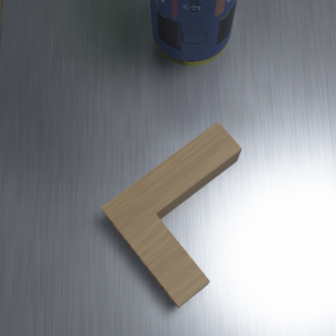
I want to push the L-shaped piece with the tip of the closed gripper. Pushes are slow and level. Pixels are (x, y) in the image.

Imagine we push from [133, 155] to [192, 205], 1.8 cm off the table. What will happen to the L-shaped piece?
It slides, and turns clockwise by about 20° (seen from above).
